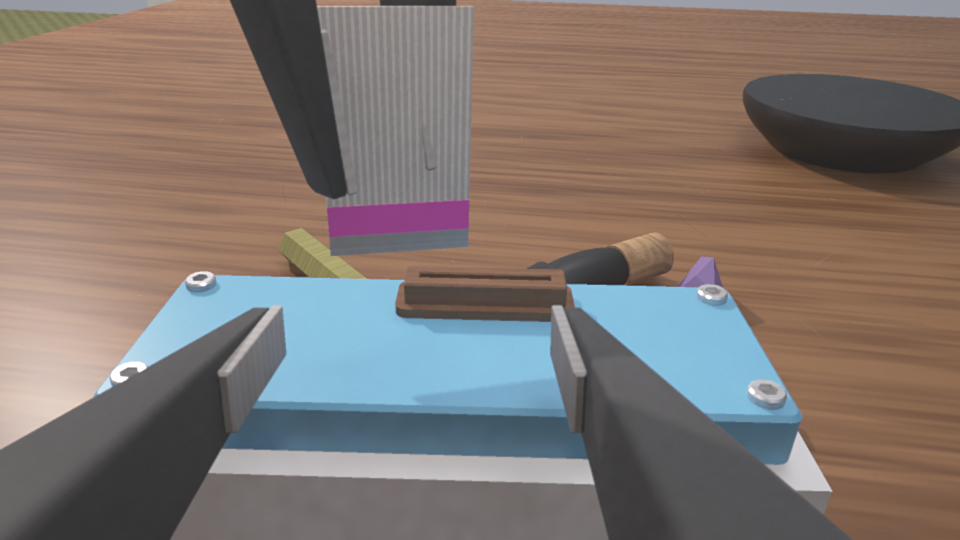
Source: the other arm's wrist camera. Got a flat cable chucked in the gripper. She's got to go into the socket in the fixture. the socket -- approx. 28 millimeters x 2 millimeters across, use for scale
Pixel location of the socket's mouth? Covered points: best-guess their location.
x=485, y=276

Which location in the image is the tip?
x=400, y=250

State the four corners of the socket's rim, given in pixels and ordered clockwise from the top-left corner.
x=420, y=272, x=551, y=275, x=551, y=280, x=419, y=276

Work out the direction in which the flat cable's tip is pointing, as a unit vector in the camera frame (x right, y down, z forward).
[-0.02, 0.89, 0.46]

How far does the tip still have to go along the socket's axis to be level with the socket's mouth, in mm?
10 mm

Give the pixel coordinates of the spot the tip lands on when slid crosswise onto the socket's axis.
x=486, y=232

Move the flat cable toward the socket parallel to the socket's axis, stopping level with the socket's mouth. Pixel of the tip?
x=402, y=296

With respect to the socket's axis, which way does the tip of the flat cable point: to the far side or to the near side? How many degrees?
near side, 2°

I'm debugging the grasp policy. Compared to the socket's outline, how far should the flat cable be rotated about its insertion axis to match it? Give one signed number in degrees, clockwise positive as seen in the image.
13°

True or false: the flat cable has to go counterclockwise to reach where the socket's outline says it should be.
False.

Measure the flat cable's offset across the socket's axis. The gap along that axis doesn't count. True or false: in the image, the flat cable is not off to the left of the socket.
False

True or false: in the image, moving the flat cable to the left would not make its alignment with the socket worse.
False

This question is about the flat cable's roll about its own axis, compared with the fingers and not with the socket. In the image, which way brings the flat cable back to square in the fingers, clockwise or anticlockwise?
anticlockwise

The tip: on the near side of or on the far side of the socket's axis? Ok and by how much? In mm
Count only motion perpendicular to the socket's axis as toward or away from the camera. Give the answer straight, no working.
near side, 8 mm

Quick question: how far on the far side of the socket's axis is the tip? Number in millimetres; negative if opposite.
-8

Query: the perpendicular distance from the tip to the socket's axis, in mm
19 mm
